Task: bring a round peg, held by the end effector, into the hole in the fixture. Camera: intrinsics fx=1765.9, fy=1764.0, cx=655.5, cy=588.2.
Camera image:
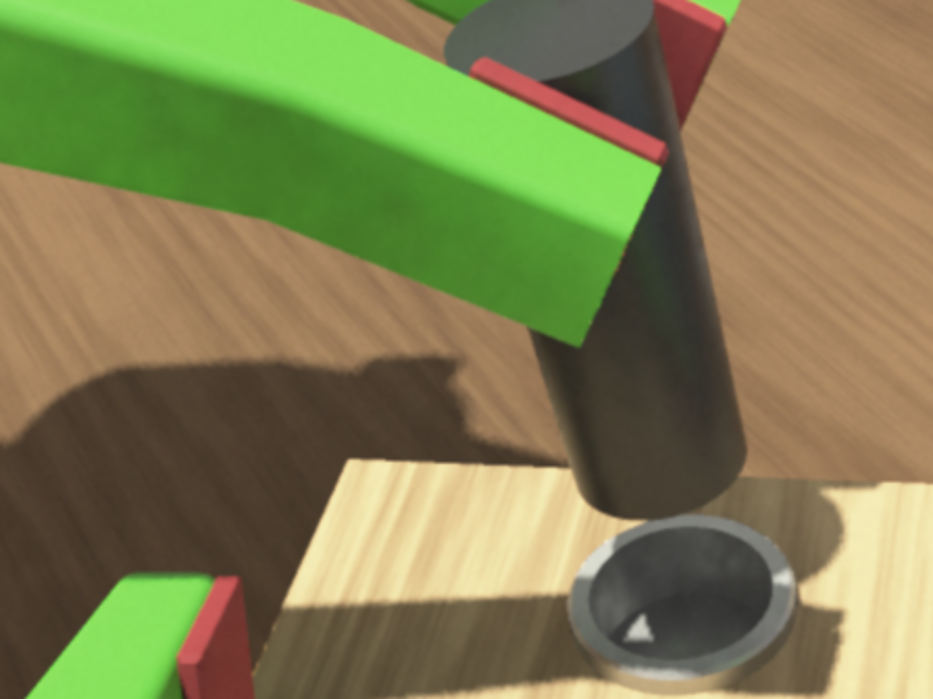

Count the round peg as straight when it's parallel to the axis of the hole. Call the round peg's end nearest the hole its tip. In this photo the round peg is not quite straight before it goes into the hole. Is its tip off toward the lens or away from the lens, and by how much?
Toward the lens, 2°

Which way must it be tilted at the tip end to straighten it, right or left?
left

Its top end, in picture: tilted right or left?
left

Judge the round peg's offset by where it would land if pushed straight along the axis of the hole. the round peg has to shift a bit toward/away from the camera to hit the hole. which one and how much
toward, 6 mm
